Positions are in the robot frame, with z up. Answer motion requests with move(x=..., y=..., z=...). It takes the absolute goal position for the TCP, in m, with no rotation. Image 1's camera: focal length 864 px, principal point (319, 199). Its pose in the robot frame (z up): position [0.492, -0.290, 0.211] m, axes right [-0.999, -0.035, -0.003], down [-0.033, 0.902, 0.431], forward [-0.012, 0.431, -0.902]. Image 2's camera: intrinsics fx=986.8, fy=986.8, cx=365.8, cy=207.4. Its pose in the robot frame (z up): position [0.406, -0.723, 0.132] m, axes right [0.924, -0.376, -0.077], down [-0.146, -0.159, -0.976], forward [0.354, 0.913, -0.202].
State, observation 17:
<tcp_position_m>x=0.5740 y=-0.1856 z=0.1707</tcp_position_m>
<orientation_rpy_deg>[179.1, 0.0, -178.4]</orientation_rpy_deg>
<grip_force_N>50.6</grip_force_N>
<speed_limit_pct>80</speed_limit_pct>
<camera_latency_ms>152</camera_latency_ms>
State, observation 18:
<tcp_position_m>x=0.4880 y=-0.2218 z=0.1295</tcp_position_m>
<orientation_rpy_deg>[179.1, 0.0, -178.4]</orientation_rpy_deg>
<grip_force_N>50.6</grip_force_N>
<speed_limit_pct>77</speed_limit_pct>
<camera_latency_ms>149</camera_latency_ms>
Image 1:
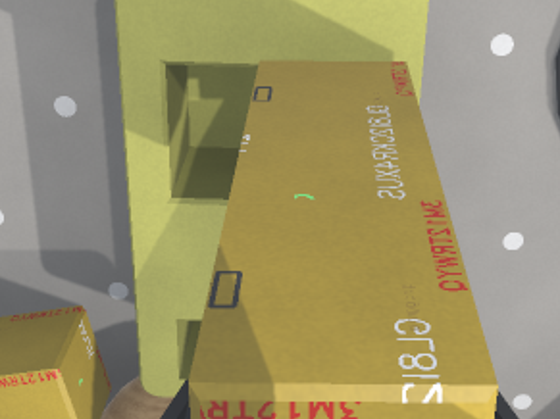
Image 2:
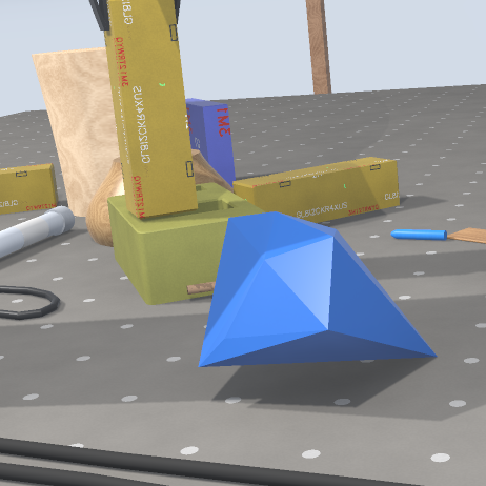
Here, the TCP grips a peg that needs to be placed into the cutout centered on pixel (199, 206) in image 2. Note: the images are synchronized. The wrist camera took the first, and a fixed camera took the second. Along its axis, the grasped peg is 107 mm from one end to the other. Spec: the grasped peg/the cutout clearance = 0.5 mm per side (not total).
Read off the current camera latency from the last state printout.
149 ms

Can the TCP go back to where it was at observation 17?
move(x=0.5740, y=-0.1856, z=0.1707)
